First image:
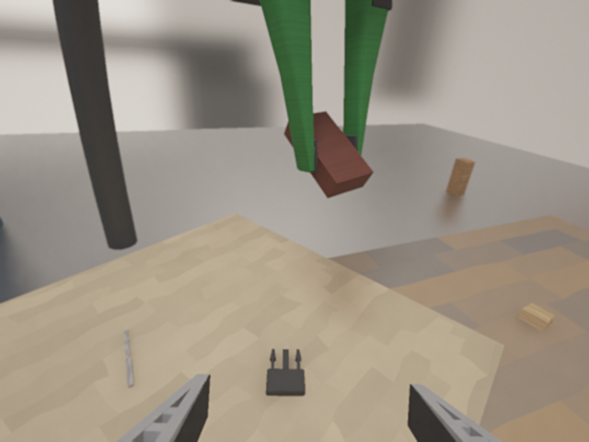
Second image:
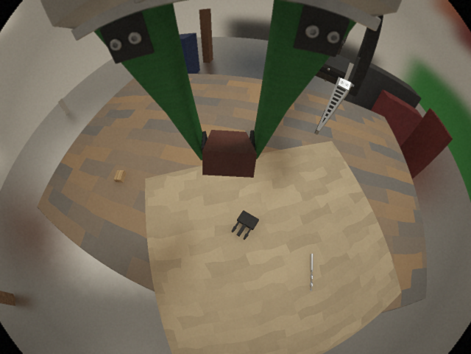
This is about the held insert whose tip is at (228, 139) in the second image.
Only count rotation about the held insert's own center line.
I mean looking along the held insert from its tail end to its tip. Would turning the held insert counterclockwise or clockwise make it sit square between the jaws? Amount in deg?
5.2° counterclockwise
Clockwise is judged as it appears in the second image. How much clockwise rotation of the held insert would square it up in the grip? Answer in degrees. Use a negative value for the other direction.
-5.2
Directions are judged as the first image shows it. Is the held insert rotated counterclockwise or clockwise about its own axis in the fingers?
counterclockwise
